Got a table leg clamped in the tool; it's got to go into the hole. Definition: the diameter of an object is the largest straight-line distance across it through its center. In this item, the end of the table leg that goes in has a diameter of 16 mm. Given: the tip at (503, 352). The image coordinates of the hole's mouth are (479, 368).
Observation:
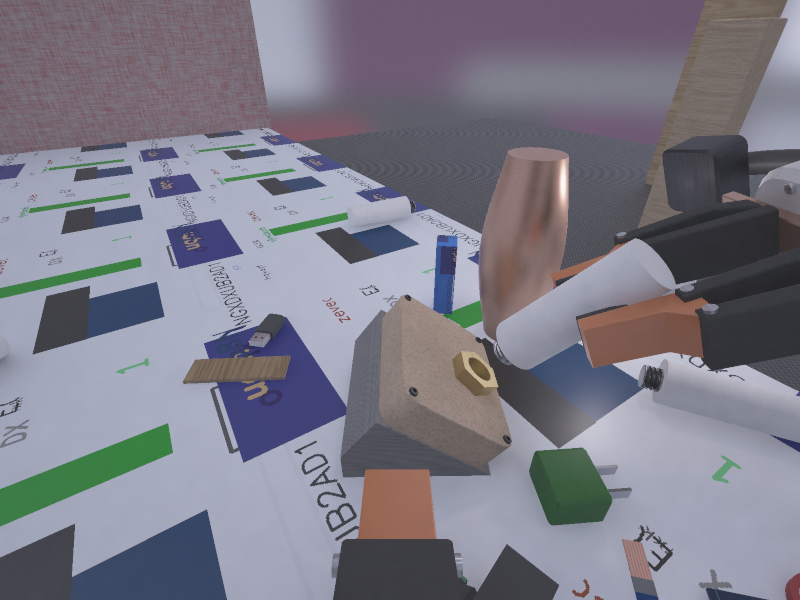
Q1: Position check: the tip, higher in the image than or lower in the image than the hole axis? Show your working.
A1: Tip at (503, 352), hole at (479, 368)
Gap along the axis ≈ 17.4 mm
Pushed straight in, it lands at (482, 371)
Its miss has a component of 3.7 px down in the image
Scale that way ≈ 1.77 px/mm
Offset = 3.7 / 1.77 = 2.1 mm
So: Lower
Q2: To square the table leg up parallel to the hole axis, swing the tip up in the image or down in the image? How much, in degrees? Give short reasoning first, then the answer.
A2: Tip at (503, 352)
50 mm back along its center line: (575, 309)
If it were straight, that would be at (571, 291)
The difference has a component of 15.8 px down in the image
At about 2.12 px/mm, that's 15.8 / 2.12 = 7.5 mm
Its back end leans asin(7.5 / 50) = 9° that way, so its tip points up in the image
So: Down, 9°
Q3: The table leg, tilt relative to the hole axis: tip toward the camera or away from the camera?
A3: Away
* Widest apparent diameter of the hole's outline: 30 px
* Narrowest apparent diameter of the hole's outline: 12 px
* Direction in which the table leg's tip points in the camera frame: [-0.50, 0.51, 0.70]
